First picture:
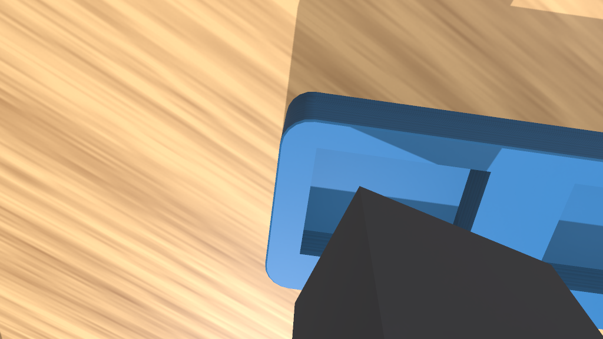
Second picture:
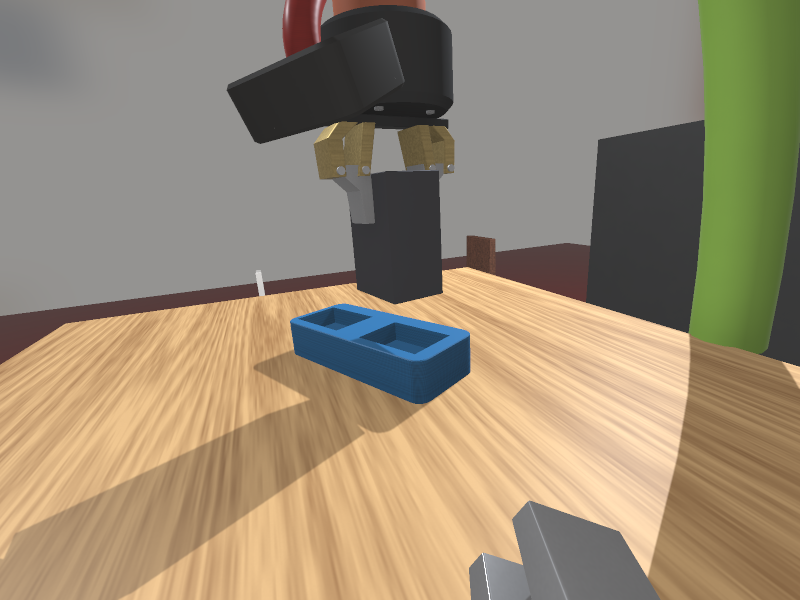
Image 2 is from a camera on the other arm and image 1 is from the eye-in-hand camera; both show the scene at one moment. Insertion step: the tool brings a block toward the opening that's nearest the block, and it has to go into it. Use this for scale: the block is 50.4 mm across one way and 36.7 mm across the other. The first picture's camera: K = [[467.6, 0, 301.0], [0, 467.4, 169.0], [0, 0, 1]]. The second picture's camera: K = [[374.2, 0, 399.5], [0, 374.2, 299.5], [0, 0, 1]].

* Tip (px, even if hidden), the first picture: (418, 283)
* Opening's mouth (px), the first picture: (390, 215)
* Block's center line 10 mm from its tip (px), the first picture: (426, 311)
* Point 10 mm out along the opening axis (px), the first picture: (395, 232)
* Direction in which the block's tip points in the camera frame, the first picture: [0.04, -0.43, 0.90]
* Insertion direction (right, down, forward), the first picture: [0.04, -0.43, 0.90]
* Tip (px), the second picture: (398, 291)
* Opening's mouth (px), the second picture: (403, 336)
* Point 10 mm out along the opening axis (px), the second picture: (402, 322)
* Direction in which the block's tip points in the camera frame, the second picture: [0.06, 0.96, 0.27]
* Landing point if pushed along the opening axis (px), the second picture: (400, 335)
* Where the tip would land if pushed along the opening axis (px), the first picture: (398, 216)
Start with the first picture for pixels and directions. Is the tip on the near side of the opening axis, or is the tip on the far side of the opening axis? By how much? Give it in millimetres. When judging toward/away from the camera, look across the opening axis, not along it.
1 mm to the far side
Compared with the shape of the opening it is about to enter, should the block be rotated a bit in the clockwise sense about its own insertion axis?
No
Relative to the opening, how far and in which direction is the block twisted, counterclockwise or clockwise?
It's twisted 16° clockwise.
